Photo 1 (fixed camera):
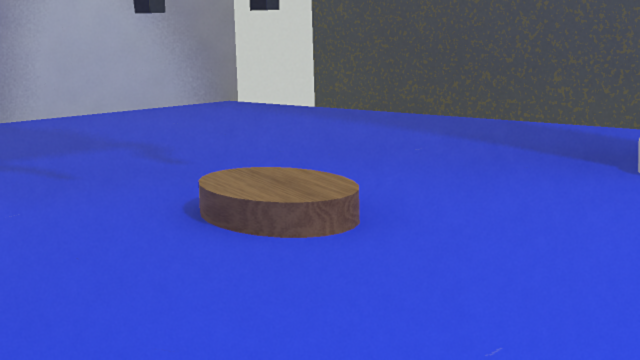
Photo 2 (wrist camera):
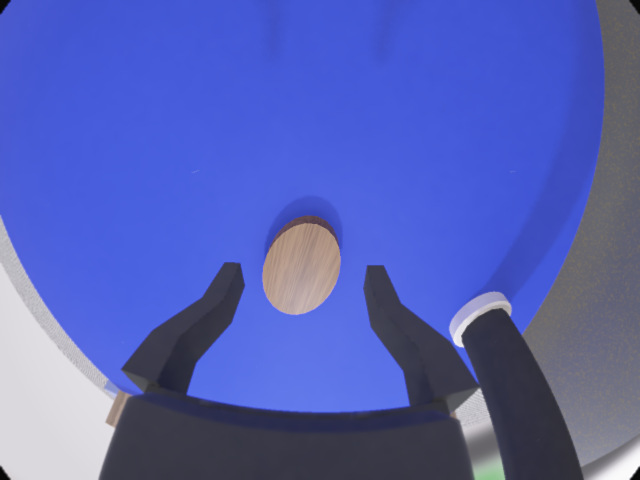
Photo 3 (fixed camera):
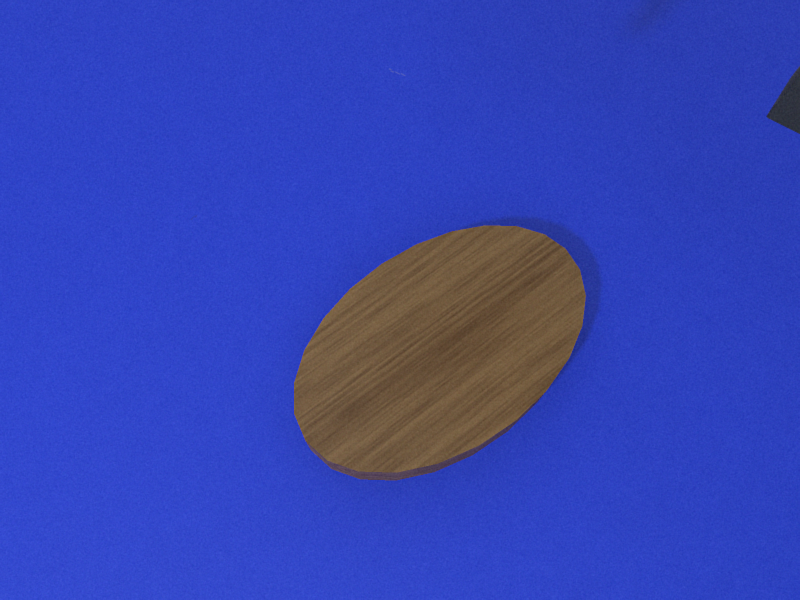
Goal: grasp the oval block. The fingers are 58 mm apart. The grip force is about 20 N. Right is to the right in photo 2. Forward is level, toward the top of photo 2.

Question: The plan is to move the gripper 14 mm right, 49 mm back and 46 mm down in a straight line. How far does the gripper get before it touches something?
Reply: All the way
